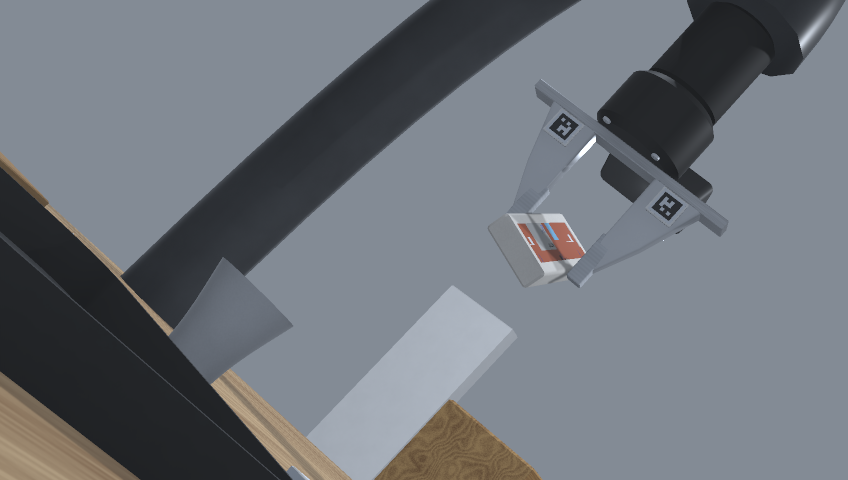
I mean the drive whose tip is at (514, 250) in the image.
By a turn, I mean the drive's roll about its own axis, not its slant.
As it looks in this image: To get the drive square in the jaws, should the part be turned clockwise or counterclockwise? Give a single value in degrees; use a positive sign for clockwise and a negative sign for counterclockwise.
-19
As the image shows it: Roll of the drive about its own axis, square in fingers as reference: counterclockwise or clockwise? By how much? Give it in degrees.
19° clockwise
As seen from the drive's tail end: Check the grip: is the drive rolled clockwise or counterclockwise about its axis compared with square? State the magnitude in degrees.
19° counterclockwise
